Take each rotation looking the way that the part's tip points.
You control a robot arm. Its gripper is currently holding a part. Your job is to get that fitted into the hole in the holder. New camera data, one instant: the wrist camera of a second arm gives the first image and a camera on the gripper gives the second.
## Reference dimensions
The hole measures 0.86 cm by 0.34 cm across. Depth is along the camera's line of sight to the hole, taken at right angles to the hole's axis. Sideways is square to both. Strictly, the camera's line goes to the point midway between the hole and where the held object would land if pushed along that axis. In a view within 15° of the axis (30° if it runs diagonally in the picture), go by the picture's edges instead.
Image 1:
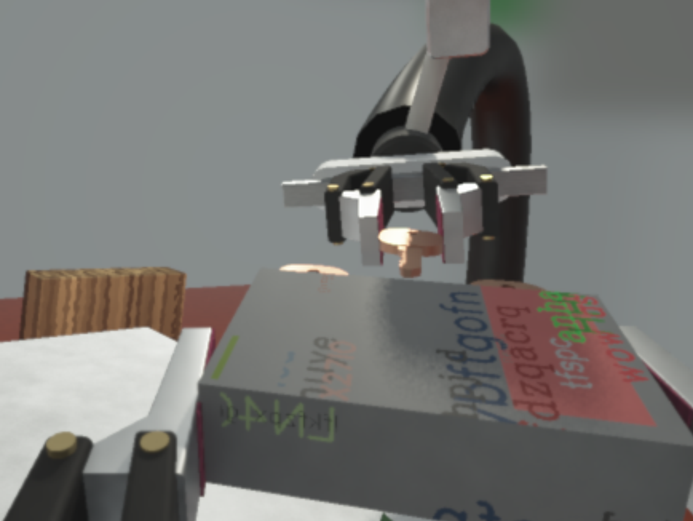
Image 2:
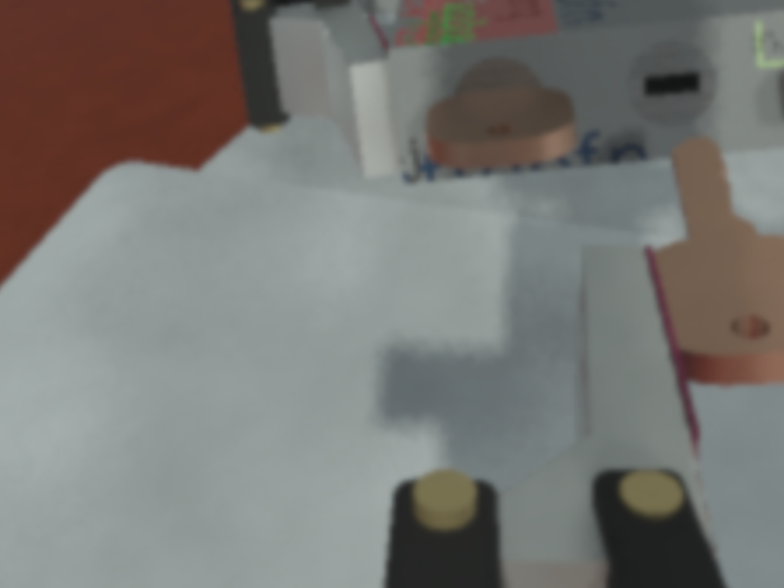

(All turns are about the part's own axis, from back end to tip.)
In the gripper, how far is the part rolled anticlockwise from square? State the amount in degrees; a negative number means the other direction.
6
